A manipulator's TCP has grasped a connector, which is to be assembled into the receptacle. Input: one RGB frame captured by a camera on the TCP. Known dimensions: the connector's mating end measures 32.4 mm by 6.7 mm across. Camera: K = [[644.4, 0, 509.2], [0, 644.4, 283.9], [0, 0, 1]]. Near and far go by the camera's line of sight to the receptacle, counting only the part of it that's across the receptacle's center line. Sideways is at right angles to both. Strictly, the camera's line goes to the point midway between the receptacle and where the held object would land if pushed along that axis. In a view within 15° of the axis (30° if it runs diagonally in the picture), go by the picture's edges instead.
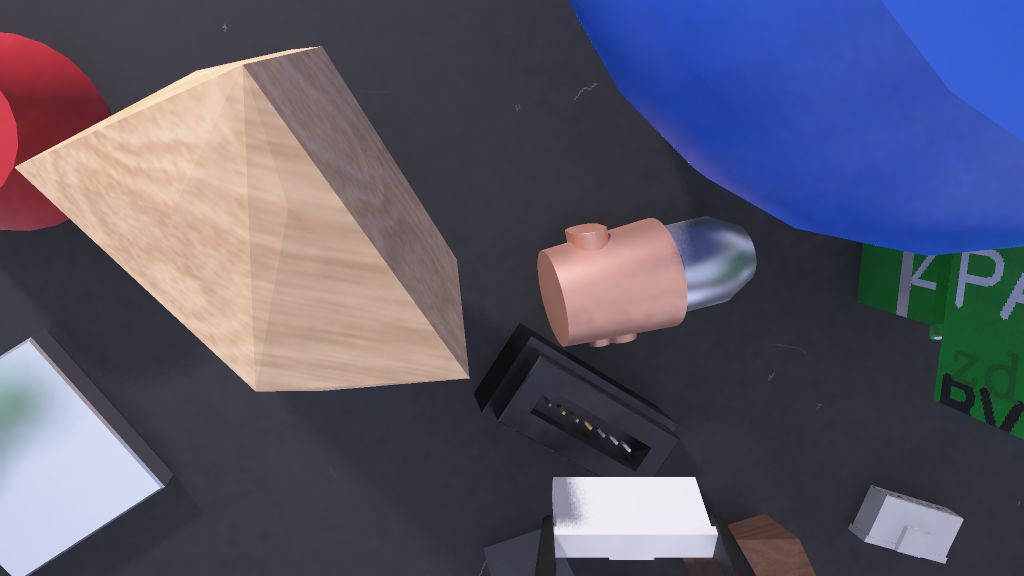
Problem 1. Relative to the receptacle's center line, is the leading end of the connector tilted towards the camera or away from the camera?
towards
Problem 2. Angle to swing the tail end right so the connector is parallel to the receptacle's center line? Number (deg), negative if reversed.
20
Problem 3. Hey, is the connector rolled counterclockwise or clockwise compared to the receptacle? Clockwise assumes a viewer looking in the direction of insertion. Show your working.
Across its leading end, its midline runs from (552, 486) to (692, 486)
Matched to the receptacle, that would run from (567, 456) to (674, 514)
So it's rolled about 35° counterclockwise
So: counterclockwise
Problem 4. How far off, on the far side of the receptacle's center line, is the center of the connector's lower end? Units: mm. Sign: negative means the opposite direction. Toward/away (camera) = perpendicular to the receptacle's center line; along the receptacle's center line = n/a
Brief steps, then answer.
Leading end at (622, 486), receptacle at (592, 430)
Gap along the axis ≈ 13.0 mm
Pushed straight in, it lands at (603, 460)
Its miss has a component of 30.3 px away from the camera
Scale that way ≈ 3.56 px/mm
Offset = 30.3 / 3.56 = 8.5 mm
So: 8.5
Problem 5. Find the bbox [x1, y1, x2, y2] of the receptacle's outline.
[530, 387, 651, 472]
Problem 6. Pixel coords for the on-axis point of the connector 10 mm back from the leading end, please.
(629, 521)
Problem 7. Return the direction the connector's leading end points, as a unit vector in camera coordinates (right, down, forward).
[0.00, -0.50, 0.87]
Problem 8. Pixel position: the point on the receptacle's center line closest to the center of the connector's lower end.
(611, 454)
